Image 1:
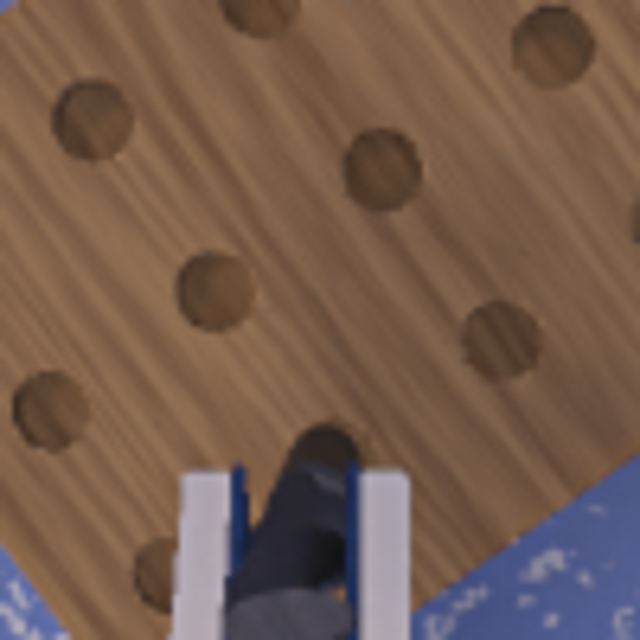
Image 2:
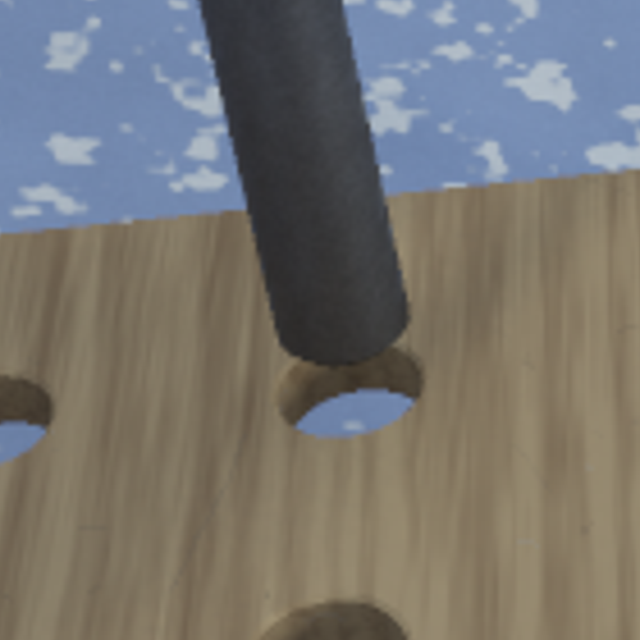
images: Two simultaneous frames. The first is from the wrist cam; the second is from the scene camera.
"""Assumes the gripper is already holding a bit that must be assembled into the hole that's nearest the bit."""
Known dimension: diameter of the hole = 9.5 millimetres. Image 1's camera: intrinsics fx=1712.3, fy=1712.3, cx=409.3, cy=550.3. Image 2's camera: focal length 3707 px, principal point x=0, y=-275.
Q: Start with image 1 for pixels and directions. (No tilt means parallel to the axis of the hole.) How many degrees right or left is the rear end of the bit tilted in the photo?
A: 2° right.

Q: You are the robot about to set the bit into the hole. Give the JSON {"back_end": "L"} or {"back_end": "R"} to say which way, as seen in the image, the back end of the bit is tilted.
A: {"back_end": "R"}

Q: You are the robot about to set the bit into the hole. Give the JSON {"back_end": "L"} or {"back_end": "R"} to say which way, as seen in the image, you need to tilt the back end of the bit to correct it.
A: {"back_end": "L"}

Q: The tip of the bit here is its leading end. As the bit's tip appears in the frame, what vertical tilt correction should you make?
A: Tip tilted down

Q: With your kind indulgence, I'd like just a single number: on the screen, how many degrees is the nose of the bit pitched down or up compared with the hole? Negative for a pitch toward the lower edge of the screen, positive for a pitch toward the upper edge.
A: +2°

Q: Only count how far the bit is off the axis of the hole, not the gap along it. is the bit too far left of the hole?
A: yes
